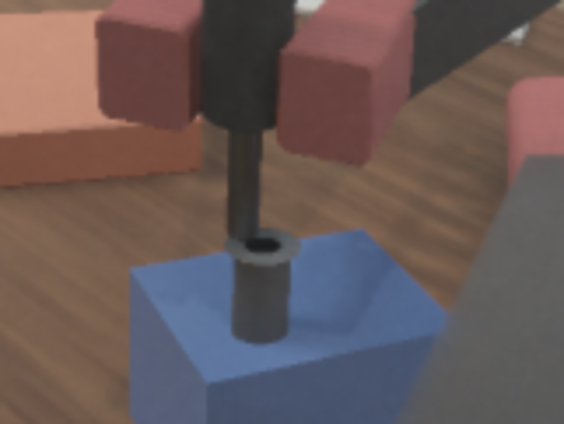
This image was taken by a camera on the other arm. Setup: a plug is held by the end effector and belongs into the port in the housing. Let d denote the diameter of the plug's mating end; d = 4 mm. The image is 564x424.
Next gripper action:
Tilt the plug's rear end 8° to the far side, pivoting on its tip. Shift the plug 2.5 mm right and 2.3 mm to the near side. Then guide it straight in.
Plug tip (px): (242, 234)
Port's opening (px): (262, 246)
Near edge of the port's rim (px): (262, 254)
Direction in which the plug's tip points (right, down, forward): [-0.13, 0.86, 0.50]
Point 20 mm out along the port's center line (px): (268, 93)
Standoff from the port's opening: 0.3 mm
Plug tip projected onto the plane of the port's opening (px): (242, 236)
